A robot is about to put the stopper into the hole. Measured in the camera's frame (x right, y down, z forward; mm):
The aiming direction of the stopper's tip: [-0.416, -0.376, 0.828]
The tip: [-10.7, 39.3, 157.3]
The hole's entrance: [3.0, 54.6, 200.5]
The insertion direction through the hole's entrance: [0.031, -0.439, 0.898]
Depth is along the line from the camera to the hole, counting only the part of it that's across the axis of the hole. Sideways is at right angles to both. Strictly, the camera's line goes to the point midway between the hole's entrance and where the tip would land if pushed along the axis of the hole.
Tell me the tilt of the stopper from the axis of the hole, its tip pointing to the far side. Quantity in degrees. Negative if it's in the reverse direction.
4

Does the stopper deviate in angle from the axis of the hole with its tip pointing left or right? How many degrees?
Left, 26°

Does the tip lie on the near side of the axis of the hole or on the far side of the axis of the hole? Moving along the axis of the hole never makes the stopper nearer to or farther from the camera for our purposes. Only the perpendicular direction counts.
Near side

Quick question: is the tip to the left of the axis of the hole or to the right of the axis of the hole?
Left
